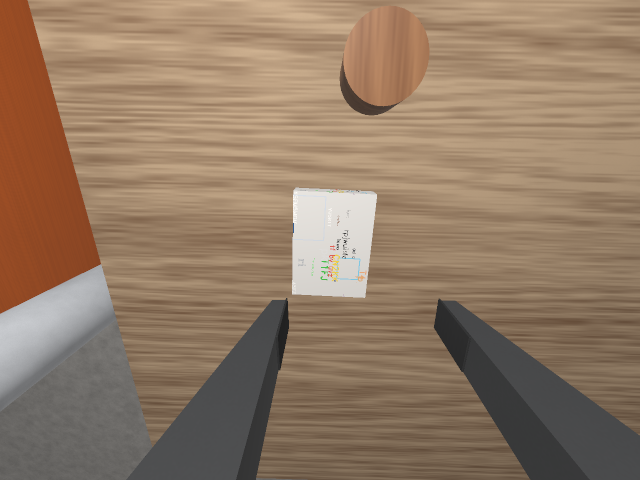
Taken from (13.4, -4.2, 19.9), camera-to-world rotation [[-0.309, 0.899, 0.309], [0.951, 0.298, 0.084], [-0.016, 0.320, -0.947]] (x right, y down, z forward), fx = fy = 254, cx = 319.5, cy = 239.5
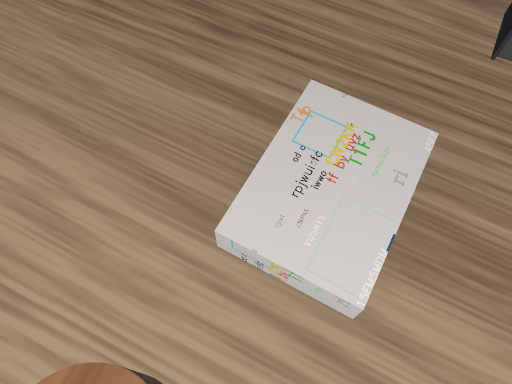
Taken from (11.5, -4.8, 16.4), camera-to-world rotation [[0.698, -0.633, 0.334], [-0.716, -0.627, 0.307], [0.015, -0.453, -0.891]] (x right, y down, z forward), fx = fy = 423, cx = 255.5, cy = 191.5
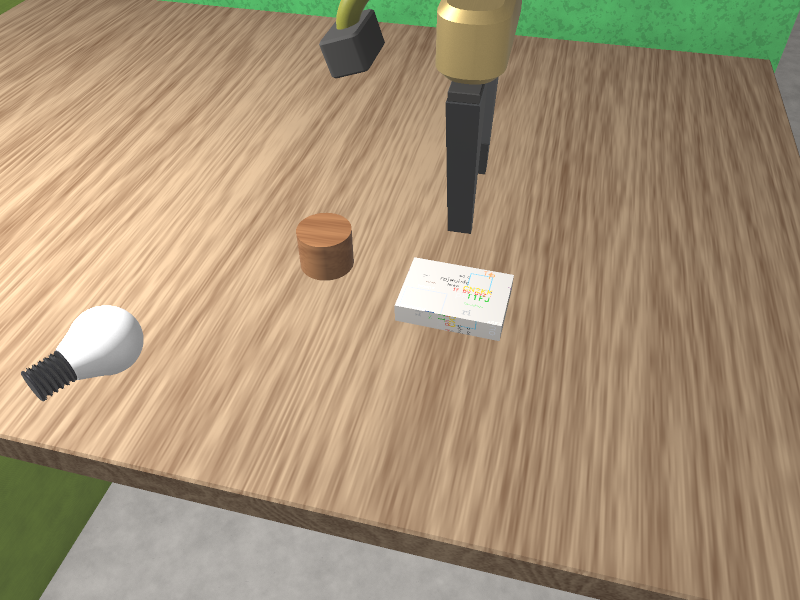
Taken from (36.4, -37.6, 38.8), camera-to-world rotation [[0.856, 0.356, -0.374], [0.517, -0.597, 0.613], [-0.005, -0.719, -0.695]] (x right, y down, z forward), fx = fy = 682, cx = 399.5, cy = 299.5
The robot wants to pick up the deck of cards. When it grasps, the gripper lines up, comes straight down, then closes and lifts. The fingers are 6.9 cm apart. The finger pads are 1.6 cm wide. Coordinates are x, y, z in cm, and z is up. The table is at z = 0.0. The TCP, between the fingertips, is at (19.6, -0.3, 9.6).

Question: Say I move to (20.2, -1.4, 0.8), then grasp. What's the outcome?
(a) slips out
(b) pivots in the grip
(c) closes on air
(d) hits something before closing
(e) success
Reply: e
